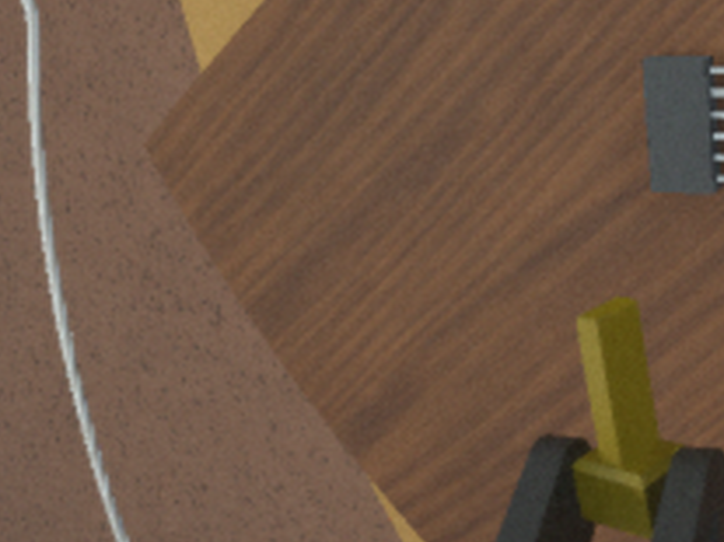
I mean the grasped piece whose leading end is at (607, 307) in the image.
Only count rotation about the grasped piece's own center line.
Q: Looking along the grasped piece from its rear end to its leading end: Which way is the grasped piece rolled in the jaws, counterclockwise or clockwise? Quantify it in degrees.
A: counterclockwise, 18 deg
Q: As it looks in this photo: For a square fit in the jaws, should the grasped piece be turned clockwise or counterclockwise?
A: counterclockwise
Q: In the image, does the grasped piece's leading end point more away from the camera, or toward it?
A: toward
